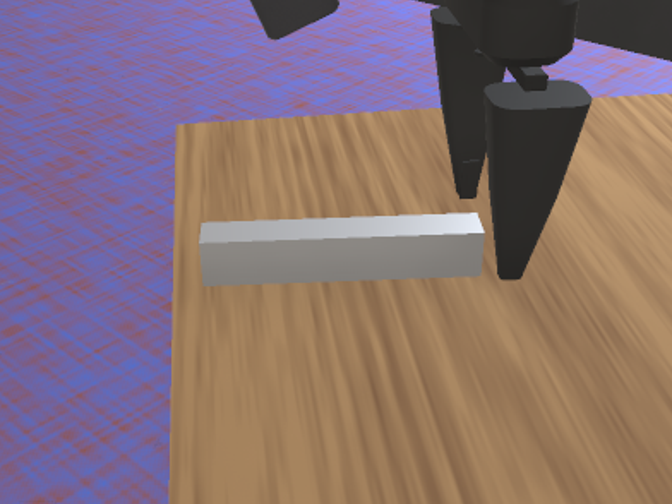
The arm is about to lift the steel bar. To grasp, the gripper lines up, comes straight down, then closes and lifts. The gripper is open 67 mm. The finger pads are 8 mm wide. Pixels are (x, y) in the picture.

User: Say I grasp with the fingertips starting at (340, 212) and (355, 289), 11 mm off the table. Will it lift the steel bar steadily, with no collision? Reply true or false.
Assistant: true
